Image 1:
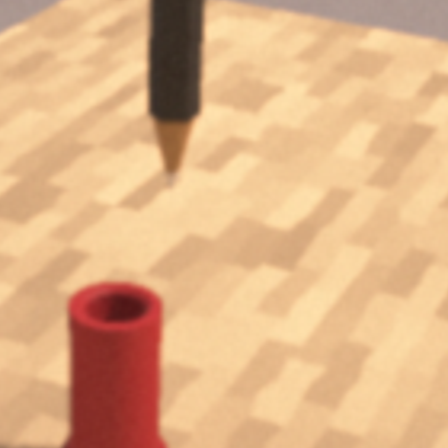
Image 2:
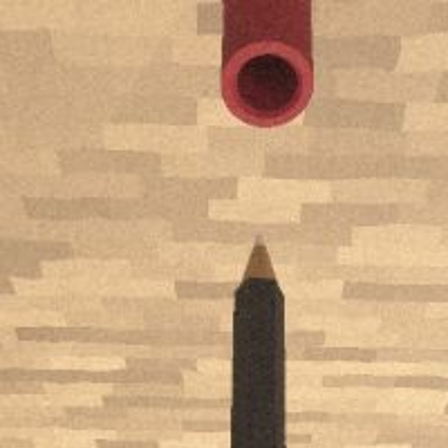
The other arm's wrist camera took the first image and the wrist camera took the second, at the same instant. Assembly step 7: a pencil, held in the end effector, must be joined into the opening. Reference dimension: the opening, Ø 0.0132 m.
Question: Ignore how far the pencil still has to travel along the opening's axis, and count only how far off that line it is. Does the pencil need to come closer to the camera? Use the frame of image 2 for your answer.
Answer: Yes.

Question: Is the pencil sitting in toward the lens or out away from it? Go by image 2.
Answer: out

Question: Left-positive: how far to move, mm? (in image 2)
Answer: -1.5 mm

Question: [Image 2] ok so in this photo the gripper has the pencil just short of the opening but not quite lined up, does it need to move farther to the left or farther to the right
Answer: farther to the right
